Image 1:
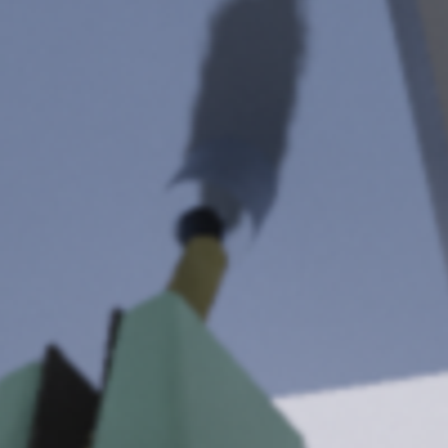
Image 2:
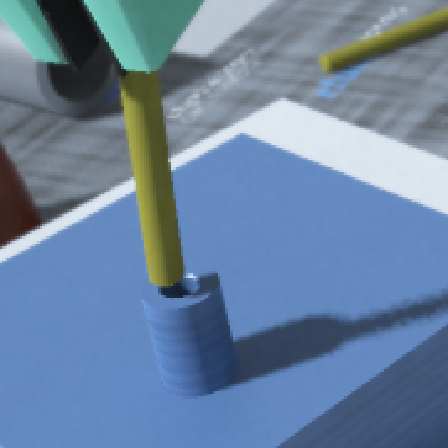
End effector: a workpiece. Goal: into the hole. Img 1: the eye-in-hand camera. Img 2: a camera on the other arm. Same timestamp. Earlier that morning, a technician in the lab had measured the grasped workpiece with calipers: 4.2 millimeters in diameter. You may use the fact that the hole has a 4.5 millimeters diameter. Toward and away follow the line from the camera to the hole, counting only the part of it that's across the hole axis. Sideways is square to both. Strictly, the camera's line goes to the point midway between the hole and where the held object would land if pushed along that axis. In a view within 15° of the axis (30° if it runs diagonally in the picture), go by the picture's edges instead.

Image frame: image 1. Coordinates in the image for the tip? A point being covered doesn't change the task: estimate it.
(205, 257)
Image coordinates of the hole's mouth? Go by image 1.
(200, 230)
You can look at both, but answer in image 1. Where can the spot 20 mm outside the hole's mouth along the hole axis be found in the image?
(147, 315)
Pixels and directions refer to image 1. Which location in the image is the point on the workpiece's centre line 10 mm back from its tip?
(190, 294)
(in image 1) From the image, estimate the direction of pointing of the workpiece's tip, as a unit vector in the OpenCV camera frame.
[0.09, -0.04, 1.00]
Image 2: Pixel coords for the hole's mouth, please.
(180, 286)
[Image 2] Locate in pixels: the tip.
(167, 278)
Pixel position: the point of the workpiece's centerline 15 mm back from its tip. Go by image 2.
(152, 171)
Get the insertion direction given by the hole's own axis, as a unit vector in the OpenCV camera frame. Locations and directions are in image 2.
[0.07, 0.86, 0.51]
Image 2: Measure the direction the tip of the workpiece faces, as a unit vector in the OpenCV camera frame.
[-0.02, 0.85, 0.53]
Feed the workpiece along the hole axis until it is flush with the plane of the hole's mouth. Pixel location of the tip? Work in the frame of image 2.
(171, 295)
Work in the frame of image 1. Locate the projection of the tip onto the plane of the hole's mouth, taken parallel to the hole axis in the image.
(211, 248)
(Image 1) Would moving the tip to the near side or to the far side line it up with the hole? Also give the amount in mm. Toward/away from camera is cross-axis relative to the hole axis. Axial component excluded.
Near side, 1.0 mm
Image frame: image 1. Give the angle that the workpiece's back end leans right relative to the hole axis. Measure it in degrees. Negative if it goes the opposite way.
2
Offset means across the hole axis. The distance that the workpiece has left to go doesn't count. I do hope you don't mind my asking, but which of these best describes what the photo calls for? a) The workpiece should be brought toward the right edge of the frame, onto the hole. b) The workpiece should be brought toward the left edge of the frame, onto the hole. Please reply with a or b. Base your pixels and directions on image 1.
b
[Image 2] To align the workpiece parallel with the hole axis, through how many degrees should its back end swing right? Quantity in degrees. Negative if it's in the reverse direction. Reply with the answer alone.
-4
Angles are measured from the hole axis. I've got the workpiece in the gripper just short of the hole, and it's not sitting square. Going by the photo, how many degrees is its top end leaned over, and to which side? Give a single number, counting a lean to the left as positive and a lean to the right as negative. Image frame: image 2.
-4°
